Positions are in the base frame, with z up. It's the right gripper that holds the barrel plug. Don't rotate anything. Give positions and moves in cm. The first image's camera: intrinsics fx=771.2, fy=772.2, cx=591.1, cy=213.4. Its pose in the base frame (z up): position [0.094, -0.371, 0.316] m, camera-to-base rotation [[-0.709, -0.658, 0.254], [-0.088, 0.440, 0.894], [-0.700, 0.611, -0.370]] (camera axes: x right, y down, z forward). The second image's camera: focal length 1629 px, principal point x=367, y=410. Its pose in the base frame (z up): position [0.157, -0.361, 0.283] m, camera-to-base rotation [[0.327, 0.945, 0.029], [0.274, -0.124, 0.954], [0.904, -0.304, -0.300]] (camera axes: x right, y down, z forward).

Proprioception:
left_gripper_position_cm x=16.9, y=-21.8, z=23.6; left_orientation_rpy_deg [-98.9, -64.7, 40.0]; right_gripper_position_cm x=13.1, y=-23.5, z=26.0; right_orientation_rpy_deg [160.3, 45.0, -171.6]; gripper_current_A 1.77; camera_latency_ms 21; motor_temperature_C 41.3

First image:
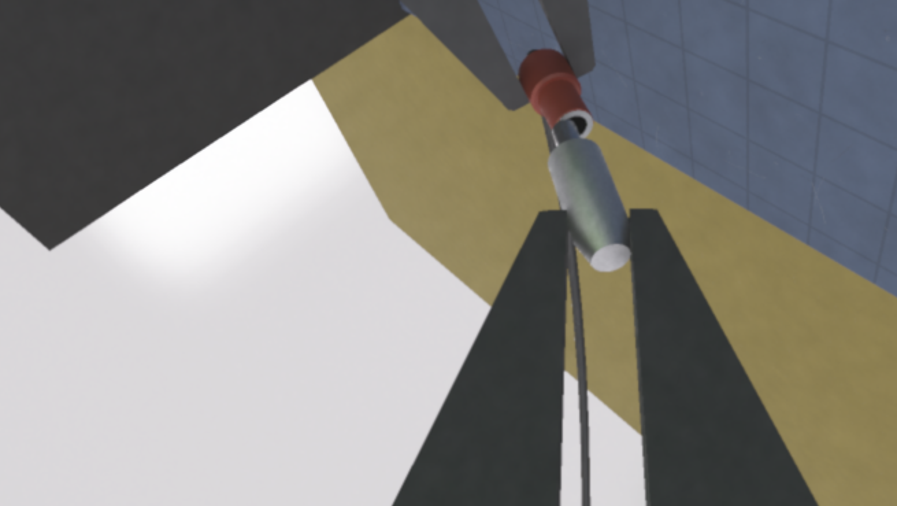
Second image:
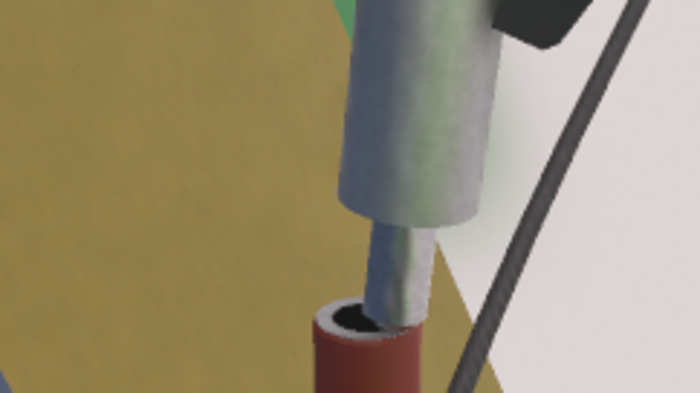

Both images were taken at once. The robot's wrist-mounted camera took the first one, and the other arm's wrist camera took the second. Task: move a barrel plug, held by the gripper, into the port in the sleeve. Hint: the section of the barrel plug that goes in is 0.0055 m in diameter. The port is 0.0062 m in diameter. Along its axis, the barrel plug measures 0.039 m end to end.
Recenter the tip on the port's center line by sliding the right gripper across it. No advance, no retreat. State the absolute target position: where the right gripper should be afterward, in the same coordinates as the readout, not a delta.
x=12.9, y=-23.4, z=25.8
